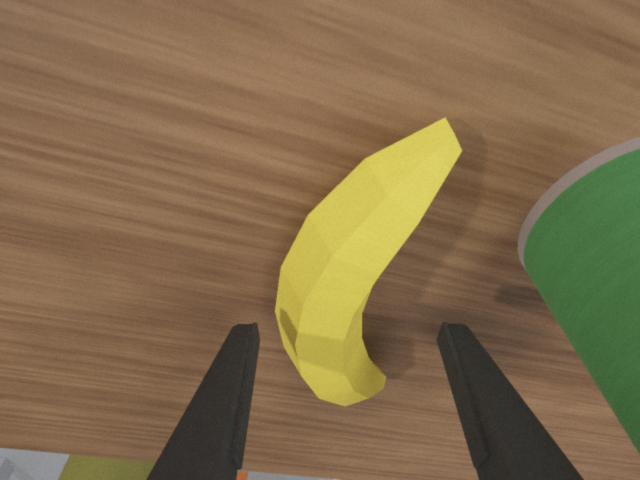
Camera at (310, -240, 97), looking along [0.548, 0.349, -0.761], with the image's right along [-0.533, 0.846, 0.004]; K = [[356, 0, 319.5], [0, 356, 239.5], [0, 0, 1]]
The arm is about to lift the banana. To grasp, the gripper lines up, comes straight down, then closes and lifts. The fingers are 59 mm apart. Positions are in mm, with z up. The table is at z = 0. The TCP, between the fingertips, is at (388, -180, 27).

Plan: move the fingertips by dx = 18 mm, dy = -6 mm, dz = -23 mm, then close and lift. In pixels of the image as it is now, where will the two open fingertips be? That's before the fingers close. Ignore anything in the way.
(233, 300) and (381, 299)

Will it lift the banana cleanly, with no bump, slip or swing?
Yes.
